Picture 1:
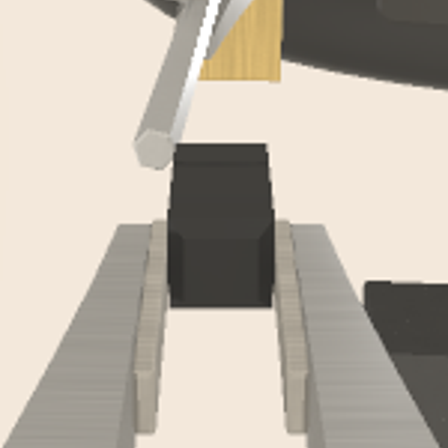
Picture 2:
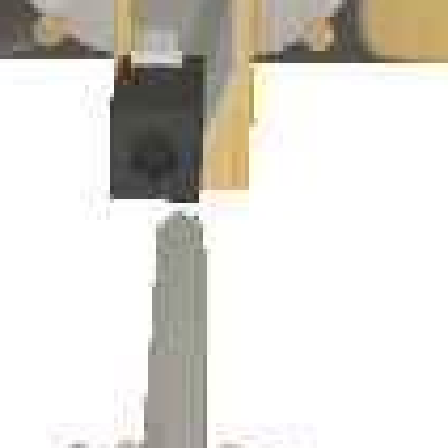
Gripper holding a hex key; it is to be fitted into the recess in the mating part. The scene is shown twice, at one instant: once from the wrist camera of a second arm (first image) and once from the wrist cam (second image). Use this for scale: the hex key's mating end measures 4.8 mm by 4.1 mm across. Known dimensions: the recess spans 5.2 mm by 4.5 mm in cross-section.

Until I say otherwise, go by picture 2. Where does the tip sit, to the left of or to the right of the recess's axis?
right
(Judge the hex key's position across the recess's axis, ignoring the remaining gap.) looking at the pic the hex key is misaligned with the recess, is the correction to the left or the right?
to the left
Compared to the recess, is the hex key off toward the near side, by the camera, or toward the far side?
Toward the far side, 7 mm.
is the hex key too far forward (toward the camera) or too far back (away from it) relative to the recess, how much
too far back, 7 mm
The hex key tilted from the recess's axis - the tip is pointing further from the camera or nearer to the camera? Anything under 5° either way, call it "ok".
ok
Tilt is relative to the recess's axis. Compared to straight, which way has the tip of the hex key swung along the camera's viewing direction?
Away from the camera
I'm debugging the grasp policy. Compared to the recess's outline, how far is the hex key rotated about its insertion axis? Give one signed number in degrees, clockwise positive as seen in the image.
-13.6°
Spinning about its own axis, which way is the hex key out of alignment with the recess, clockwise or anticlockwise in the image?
It's out anticlockwise.
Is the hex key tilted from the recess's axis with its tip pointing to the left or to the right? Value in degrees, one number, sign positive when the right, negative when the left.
-0.8
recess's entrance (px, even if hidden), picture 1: (221, 182)
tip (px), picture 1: (154, 150)
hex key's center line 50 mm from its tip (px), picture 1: (191, 35)
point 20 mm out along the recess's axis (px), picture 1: (221, 127)
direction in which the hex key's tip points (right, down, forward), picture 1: [-0.06, 0.24, -0.97]
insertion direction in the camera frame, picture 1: [0.00, 0.22, -0.97]
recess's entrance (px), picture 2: (154, 155)
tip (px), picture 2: (181, 232)
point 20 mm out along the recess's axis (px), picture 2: (144, 216)
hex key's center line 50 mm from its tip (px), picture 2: (177, 406)
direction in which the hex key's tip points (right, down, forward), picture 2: [0.04, -0.22, 0.97]
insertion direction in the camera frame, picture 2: [0.06, -0.28, 0.96]
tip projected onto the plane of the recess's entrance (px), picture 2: (182, 225)
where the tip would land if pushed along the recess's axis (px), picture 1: (153, 156)
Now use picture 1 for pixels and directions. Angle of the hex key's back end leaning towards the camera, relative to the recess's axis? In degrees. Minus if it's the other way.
1.4
